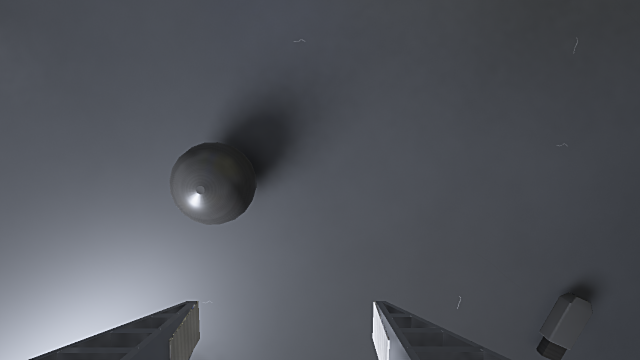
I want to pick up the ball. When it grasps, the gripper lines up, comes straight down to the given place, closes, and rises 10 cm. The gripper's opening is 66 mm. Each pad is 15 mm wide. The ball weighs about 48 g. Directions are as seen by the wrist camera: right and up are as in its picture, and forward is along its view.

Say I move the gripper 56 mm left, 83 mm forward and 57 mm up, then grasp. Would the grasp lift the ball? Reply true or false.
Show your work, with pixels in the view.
Open fingertips: (157, 173) and (262, 174)
Their height above the table: 32 mm
Way in: clear.
The fingers overlap it by 22 mm from their tips.
Width at the pads: 51 mm
Once gripped, the pads press on it about 10° from head-on.
Weight: about 48 g
Center of mass: (214, 183), 7 mm horizontally from the middle of where it's gripped
The pads can hold that.
Answer: true

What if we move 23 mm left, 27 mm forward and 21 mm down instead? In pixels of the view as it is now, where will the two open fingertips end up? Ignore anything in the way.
(171, 339) and (314, 339)

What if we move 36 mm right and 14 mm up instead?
(294, 284) and (466, 284)

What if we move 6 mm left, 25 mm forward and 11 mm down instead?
(207, 319) and (352, 319)

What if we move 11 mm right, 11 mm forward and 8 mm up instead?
(234, 289) and (394, 289)
